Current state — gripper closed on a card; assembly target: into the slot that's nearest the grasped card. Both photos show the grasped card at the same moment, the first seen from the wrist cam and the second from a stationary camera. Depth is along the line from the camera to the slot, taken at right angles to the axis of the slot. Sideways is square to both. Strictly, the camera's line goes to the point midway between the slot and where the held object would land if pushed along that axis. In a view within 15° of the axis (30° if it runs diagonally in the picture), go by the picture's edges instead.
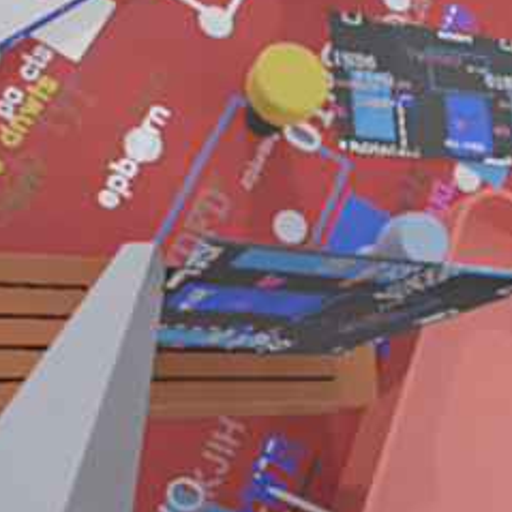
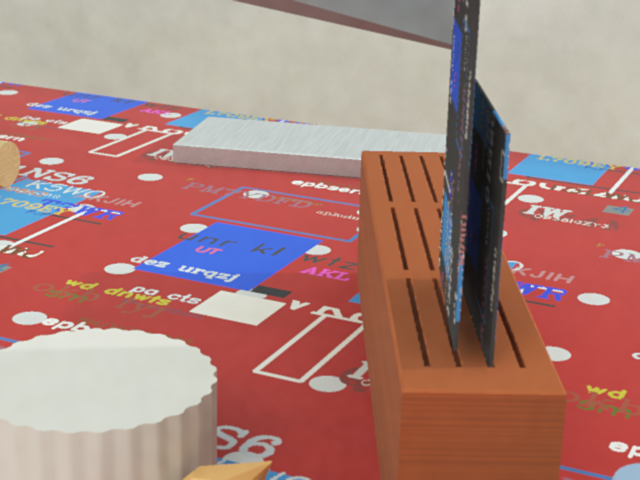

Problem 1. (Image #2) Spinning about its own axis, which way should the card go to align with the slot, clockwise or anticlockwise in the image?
It should go anticlockwise.

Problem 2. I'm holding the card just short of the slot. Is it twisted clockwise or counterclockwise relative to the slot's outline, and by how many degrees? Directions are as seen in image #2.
Clockwise, 2 degrees.

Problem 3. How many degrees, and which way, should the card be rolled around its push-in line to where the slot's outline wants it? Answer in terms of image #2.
2° counterclockwise.
